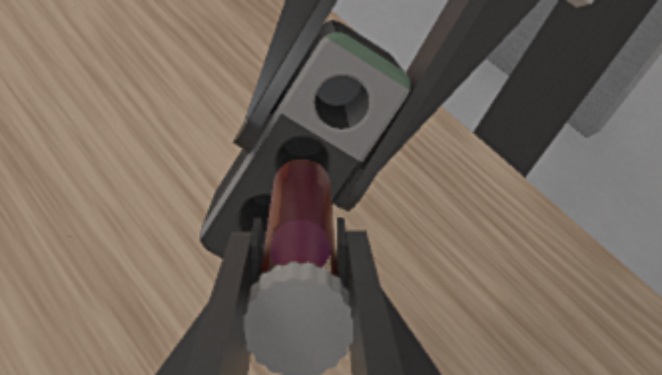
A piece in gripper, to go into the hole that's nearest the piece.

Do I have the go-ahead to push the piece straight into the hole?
Yes. It's lined up and straight, so slide it straight in.
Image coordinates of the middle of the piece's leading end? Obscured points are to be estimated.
(301, 185)
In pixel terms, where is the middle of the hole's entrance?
(302, 163)
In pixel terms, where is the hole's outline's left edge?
(275, 162)
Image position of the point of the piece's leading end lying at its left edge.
(276, 184)
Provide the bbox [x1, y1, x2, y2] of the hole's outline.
[275, 137, 329, 188]
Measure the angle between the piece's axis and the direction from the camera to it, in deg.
19
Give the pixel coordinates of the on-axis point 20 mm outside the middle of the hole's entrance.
(302, 182)
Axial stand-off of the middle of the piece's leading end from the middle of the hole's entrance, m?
0.0216 m
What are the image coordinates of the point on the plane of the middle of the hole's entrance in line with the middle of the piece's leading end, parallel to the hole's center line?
(302, 163)
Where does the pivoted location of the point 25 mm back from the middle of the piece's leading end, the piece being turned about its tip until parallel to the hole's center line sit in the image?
(301, 216)
